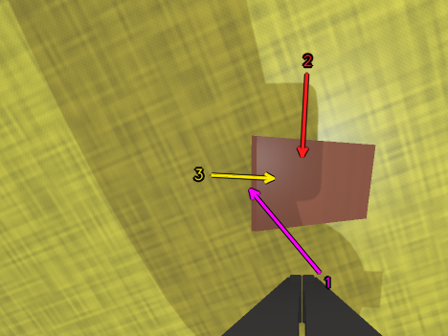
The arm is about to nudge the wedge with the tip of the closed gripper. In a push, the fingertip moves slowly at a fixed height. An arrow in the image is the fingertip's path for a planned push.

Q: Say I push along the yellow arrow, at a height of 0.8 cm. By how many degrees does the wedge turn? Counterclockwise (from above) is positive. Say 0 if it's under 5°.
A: 0

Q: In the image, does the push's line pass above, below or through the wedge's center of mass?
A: Through it

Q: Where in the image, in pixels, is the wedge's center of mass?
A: (301, 181)

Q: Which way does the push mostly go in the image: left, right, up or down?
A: right
